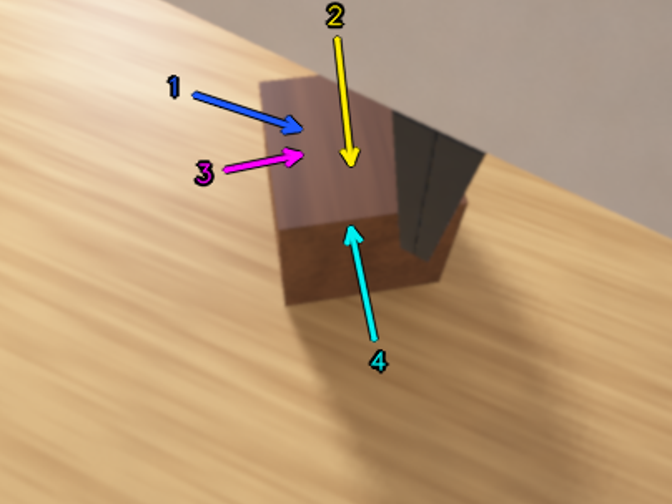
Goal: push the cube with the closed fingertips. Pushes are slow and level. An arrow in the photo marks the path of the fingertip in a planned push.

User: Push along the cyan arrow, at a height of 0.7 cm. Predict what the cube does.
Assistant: It slides along with almost no turn.

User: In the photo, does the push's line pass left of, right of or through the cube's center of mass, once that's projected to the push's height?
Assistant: Through it

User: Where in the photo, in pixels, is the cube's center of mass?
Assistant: (352, 185)

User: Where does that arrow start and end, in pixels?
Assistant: From (374, 339) to (351, 228)
